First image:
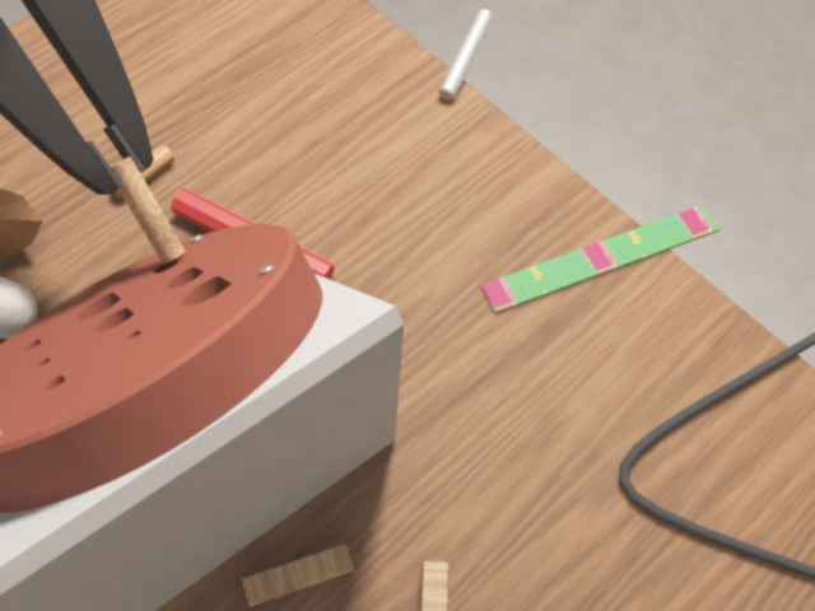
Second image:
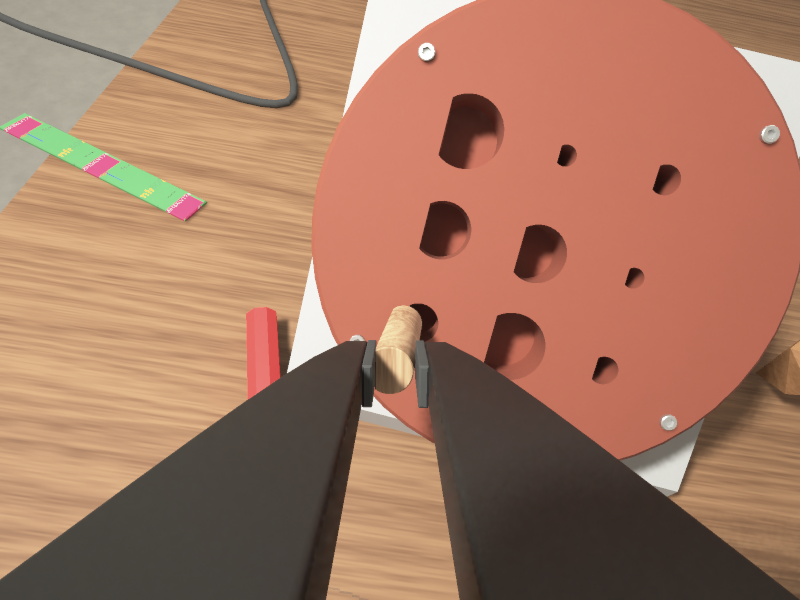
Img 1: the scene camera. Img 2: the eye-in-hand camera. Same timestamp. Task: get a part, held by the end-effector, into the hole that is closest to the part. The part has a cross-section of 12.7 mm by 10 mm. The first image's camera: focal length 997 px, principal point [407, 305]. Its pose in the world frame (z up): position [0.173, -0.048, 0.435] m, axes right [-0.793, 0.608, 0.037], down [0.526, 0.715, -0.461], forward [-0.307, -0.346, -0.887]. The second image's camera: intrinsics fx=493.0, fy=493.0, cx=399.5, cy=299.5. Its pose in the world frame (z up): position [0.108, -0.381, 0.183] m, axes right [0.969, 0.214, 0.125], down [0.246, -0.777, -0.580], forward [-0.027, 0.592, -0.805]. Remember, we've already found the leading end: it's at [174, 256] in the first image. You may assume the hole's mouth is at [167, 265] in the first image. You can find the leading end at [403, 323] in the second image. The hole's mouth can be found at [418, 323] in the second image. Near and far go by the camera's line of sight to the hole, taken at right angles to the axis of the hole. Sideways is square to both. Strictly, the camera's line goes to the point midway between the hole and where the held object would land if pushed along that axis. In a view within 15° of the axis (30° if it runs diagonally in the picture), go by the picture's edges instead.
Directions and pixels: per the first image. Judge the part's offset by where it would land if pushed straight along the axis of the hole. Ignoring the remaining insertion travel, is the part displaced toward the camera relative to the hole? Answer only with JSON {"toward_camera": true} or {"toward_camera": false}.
{"toward_camera": false}

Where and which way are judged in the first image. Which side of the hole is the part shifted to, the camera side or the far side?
The far side, 1.6 mm.

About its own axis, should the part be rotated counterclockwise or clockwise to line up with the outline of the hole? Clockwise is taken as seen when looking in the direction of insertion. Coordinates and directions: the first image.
Clockwise

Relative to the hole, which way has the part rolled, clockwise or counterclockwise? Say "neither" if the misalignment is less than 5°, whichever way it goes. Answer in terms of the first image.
Counterclockwise

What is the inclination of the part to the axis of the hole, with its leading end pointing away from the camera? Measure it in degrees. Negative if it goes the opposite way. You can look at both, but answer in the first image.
-4

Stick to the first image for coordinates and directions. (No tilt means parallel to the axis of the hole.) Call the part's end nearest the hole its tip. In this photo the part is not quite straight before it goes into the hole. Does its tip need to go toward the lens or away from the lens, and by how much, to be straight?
Away from the lens, 4°

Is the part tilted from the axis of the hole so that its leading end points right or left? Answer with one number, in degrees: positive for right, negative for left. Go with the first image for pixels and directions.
0
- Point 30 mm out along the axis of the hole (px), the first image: [133, 207]
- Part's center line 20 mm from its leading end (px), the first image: [152, 218]
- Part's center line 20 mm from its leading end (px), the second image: [398, 339]
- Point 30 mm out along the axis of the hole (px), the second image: [415, 342]
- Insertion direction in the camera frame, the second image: [0.06, -0.14, 0.99]
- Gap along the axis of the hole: 1.6 mm
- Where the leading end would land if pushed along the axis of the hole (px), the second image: [404, 322]
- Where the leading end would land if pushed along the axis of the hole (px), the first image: [176, 259]
